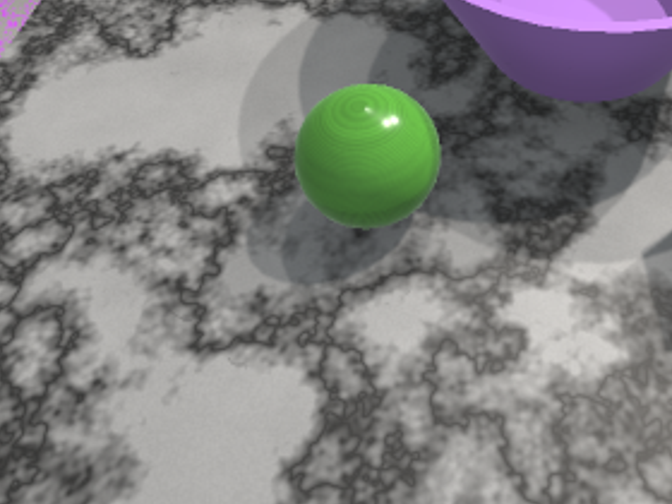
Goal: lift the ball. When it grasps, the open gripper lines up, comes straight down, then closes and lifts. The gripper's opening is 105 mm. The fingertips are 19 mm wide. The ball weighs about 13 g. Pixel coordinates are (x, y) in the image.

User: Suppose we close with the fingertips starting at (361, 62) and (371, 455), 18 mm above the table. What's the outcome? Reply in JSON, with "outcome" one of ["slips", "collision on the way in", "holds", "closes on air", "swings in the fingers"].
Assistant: {"outcome": "holds"}
